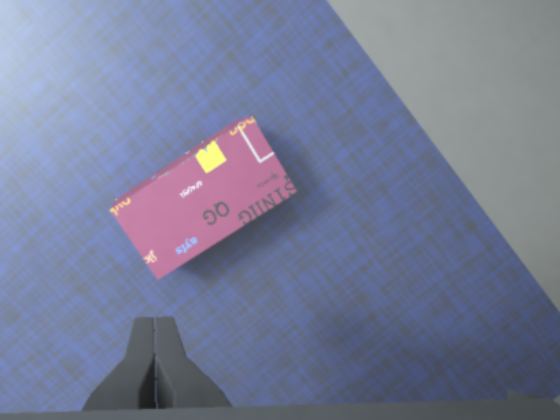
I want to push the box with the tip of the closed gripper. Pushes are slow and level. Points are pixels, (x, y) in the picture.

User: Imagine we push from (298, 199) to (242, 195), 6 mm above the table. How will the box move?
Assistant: It slides, and turns counterclockwise by about 5° (seen from above).
